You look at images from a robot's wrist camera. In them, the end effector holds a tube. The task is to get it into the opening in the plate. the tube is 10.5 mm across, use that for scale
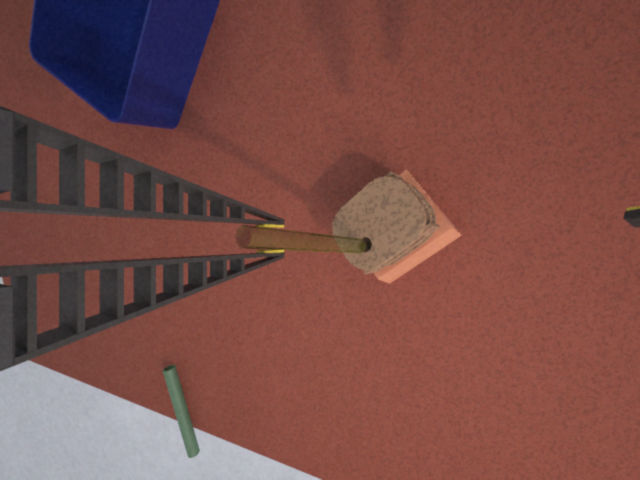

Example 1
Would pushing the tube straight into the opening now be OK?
Not yet. Tilt the tube's back end 3 deg toward the bottom of the picture and 2 deg toward the viewer, pivoting on its tip. Shift the tube 1 mm toward the top of the picture and 2 mm toward the viewer. Then push it straight in.
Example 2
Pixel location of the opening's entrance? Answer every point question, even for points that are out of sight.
[364, 244]
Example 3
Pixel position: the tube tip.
[359, 245]
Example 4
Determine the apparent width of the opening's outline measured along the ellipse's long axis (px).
16
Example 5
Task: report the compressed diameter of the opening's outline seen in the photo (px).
14
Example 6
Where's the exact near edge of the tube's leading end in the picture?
[365, 245]
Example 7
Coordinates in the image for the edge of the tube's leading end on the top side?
[359, 238]
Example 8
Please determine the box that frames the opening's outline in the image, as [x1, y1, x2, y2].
[357, 236, 371, 252]
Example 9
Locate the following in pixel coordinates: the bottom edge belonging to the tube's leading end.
[359, 253]
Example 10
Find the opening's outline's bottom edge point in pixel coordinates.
[364, 252]
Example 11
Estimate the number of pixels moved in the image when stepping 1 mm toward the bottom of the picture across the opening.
1.4
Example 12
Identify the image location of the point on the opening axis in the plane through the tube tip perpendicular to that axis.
[361, 244]
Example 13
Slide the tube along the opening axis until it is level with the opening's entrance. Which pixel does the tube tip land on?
[362, 245]
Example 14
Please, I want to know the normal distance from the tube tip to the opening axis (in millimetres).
2
